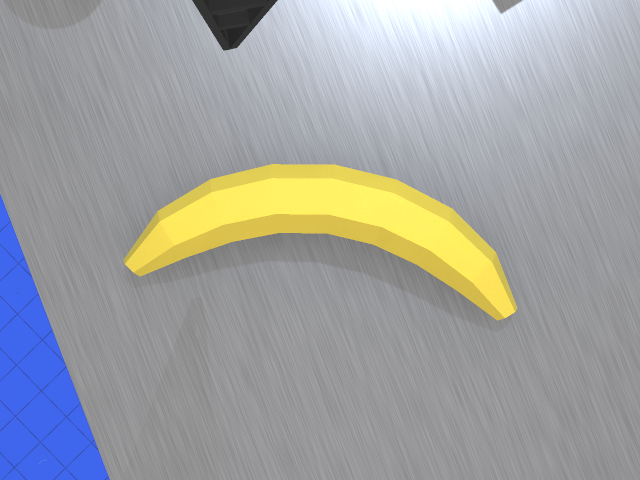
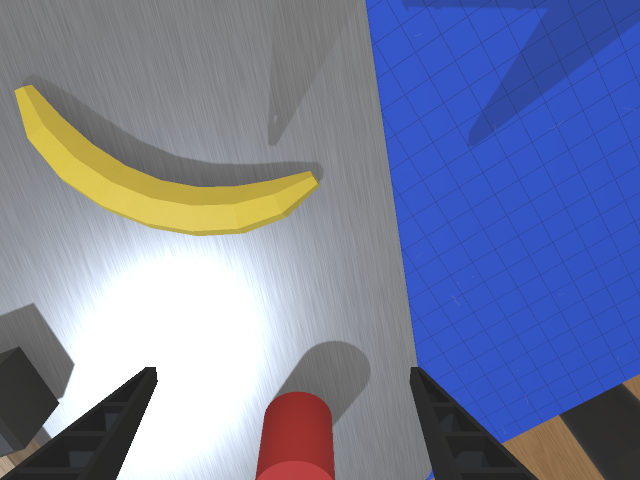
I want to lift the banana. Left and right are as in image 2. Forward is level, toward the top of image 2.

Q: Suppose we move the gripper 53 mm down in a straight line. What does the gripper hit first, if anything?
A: Nothing
